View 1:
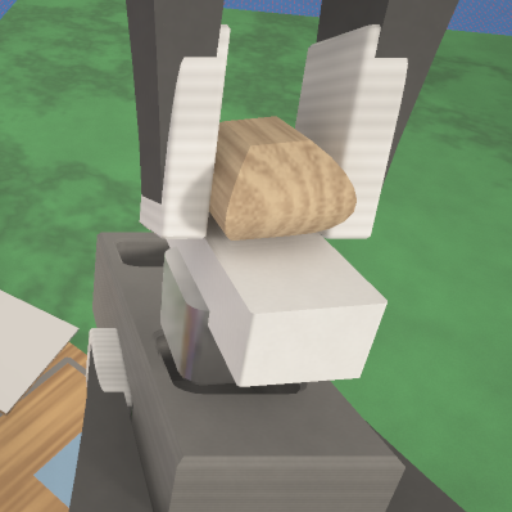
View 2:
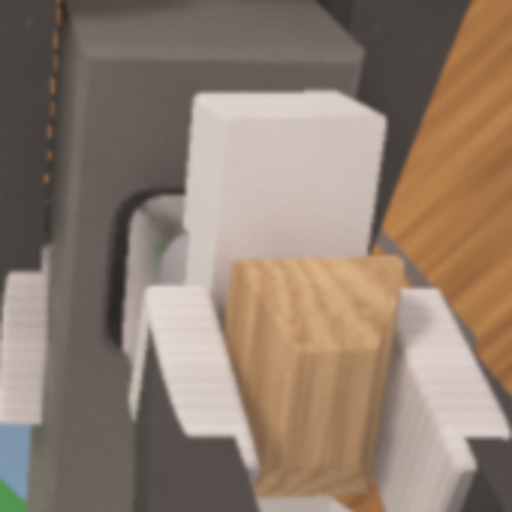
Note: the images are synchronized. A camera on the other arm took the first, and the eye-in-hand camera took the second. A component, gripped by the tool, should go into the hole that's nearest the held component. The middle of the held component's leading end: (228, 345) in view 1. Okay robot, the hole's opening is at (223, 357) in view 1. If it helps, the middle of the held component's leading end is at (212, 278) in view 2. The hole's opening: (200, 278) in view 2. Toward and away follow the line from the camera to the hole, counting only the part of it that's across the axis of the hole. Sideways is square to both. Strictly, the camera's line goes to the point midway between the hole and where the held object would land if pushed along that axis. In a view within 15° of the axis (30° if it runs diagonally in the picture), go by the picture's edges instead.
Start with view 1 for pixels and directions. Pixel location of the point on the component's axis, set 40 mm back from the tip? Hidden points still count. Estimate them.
(261, 149)
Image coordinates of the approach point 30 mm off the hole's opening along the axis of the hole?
(252, 220)
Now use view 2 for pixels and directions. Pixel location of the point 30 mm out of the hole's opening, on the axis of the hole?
(245, 387)
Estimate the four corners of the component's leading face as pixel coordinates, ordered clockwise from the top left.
(134, 198), (303, 194), (284, 353), (123, 359)
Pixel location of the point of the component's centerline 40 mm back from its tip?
(316, 397)
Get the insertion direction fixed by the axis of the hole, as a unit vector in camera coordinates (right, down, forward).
[-0.01, -0.51, 0.86]
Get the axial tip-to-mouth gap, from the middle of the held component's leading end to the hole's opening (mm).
4.3 mm
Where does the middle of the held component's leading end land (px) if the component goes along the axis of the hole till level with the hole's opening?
(206, 265)
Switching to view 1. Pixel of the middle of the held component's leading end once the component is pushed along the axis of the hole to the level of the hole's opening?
(224, 362)
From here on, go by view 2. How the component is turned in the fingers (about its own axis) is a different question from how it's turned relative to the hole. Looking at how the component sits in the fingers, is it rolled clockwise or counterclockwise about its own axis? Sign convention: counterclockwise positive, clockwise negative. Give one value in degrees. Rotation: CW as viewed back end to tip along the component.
0.3
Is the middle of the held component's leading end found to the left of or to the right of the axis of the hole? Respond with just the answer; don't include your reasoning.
right
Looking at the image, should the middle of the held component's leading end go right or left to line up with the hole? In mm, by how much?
left, 1.4 mm
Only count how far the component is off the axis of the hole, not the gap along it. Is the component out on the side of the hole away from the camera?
No
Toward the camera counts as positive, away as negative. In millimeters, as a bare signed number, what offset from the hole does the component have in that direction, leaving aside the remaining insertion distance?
1.7
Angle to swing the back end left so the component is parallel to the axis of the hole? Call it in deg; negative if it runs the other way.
7.8
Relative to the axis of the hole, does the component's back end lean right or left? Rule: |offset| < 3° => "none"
right
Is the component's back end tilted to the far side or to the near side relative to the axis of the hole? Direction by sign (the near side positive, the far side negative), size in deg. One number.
4.1
